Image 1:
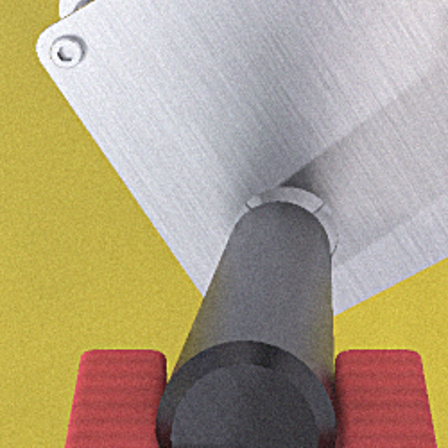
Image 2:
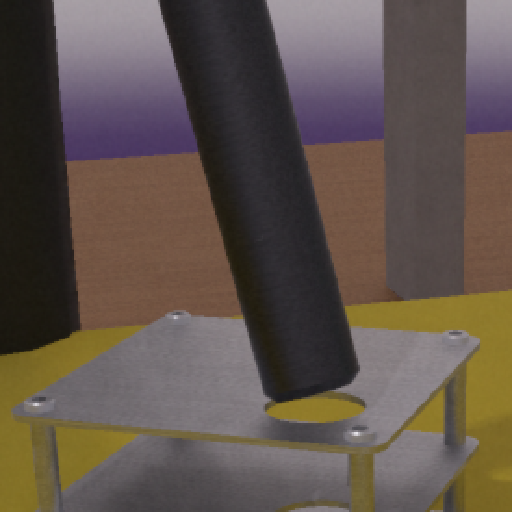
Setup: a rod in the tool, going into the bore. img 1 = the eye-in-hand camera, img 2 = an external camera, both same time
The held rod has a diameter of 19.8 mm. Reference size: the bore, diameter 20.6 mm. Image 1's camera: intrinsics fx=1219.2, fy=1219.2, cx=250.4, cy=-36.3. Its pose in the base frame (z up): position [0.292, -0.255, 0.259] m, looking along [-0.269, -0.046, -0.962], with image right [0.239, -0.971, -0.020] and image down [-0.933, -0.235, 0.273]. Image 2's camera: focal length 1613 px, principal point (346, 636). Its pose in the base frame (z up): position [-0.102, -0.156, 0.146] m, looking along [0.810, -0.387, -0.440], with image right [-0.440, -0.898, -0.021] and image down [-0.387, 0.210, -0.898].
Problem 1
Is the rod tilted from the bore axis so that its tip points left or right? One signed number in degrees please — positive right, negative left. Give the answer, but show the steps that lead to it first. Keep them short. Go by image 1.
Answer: Tip at (279, 251)
50 mm back along its center line: (267, 315)
If it were straight, that would be at (280, 414)
The difference has a component of 11.6 px left
At about 6.59 px/mm, that's 11.6 / 6.59 = 1.8 mm
Its rear end leans asin(1.8 / 50) = 2° that way, so its tip points right
Answer: +2

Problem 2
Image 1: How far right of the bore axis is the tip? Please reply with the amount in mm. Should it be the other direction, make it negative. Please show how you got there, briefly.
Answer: Tip at (279, 251), bore at (285, 235)
Gap along the axis ≈ 3.7 mm
Pushed straight in, it lands at (279, 241)
Its miss has a component of 6.2 px left
Scale that way ≈ 5.14 px/mm
Offset = 6.2 / 5.14 = 1.2 mm
Answer: -1.2

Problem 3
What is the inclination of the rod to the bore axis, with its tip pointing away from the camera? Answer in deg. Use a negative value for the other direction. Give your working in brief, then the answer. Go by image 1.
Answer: If it were straight, the rod would be seen about 29° from end-on
It's seen about 11° from end-on
Its rear end leans 29 - 11 = 18° towards the camera, so its tip points away from the camera
Answer: +18

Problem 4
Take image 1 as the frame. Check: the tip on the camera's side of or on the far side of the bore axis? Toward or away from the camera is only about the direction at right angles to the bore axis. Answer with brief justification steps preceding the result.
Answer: Image 1: tip at (279, 251), bore at (285, 235)
Image 2: tip at (314, 391), bore at (315, 406)
Let g be the gap along the axis, d the offset away from image 1's camera, and s the offset to the right in image 1
s ≈ -1.2 mm
In image 1 it looks 3.0 mm out along the axis: 0.47 g + 0.88 d = 3.0
In image 2 it looks 2.9 mm out along the axis: 0.95 g - 0.24 d + 0.2 s = 2.9
Solving: g = 3.7 mm, d = 1.4 mm
Answer: far side
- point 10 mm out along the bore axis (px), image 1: (285, 261)
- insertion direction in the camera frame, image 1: [0.02, -0.27, 0.96]
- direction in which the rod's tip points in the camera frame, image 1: [0.06, 0.04, 1.00]
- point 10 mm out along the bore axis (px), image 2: (313, 358)
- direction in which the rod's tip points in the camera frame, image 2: [0.25, 0.94, 0.22]
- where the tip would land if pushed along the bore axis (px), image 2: (315, 409)
